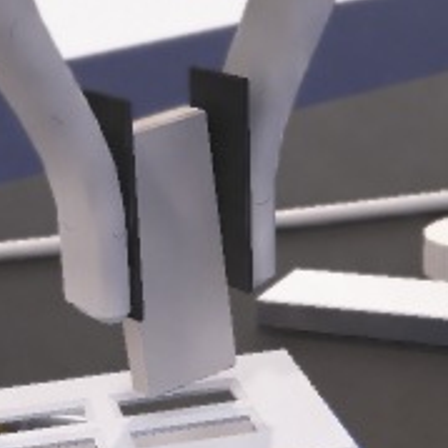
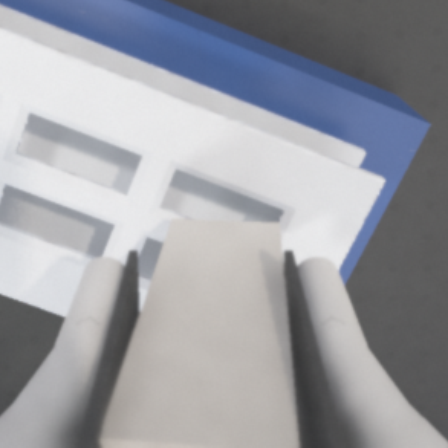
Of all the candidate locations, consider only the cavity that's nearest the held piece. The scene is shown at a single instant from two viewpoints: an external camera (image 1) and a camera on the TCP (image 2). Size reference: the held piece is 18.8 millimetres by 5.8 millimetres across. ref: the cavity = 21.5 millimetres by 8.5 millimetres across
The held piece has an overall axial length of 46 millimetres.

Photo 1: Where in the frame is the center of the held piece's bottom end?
(185, 379)
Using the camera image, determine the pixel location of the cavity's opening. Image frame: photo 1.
(177, 396)
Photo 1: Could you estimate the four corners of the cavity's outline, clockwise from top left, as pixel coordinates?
(116, 396), (229, 380), (239, 397), (123, 413)
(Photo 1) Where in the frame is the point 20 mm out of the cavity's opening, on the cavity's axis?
(169, 291)
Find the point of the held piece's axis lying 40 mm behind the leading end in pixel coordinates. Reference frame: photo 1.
(154, 158)
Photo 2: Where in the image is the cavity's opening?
(221, 211)
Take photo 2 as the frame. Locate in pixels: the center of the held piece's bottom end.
(225, 234)
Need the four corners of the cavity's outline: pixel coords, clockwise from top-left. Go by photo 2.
(175, 170), (285, 213), (266, 251), (158, 210)
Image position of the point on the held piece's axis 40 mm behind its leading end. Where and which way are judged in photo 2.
(203, 422)
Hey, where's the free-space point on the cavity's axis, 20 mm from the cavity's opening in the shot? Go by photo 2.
(221, 276)
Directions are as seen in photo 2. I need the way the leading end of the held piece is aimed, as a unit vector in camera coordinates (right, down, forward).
[0.08, -0.21, 0.97]
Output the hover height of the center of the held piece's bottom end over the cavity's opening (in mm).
4 mm
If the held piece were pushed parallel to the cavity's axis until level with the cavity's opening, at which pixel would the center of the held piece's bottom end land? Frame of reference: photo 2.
(225, 223)
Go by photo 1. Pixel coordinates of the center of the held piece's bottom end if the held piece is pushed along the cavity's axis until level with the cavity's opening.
(187, 399)
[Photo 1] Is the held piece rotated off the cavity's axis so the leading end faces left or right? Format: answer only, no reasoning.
Right
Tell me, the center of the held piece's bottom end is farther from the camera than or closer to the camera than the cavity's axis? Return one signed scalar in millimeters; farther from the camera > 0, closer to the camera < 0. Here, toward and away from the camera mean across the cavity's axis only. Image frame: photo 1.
-2
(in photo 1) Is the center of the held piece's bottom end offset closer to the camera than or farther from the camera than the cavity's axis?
Closer
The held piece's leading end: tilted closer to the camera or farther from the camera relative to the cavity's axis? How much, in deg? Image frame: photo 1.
Farther, 1°
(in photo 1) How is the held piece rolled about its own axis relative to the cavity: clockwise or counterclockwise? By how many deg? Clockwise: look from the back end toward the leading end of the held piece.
Counterclockwise, 22°
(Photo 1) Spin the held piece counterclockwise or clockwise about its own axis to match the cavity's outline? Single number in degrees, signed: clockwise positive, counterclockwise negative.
+22
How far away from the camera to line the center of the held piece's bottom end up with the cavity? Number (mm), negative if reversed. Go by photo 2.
-2
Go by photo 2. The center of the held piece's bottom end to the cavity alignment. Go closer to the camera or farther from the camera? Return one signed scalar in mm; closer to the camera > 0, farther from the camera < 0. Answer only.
+2
